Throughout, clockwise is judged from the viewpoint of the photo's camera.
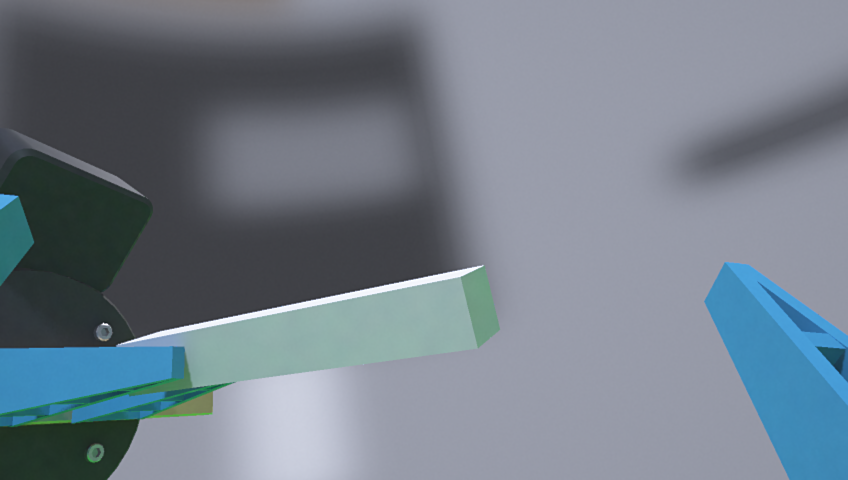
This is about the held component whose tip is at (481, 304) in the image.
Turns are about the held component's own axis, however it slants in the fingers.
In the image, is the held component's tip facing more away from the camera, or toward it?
toward
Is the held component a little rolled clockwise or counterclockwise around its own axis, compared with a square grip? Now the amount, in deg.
19° counterclockwise
